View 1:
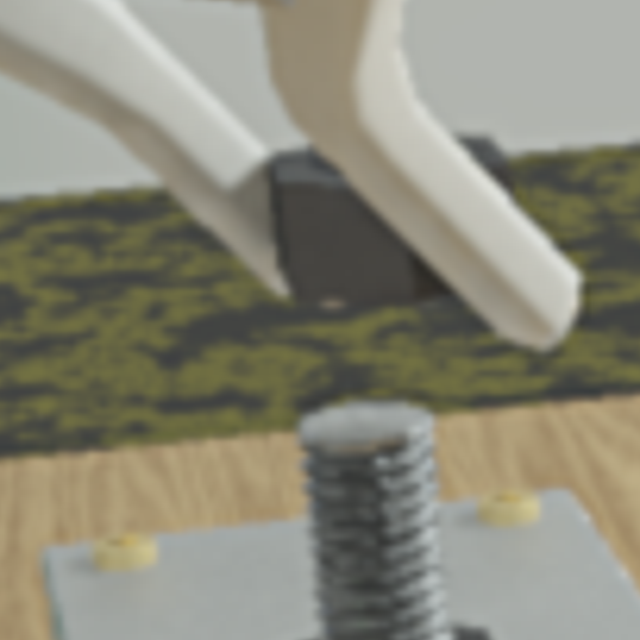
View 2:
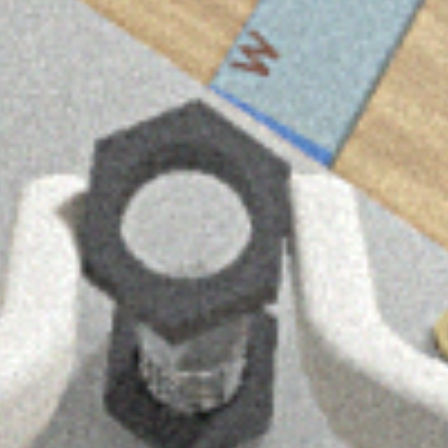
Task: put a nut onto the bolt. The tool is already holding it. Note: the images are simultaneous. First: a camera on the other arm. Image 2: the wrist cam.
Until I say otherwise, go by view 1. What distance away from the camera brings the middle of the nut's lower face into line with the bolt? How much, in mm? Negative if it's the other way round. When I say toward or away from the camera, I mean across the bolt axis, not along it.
-3
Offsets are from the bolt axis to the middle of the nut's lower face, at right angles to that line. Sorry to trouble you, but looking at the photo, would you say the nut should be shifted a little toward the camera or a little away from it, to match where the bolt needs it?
toward
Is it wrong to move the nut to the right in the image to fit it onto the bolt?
Yes
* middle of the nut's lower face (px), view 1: (398,278)
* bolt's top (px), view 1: (364,421)
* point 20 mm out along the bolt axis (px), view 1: (329,63)
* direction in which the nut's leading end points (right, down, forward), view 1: [0.03, 0.91, 0.42]
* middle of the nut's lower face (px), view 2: (186,235)
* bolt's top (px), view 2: (191,319)
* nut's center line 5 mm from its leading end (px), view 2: (185,216)
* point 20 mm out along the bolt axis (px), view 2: (192,247)
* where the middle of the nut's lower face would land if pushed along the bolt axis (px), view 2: (186,262)
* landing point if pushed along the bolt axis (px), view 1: (409,404)
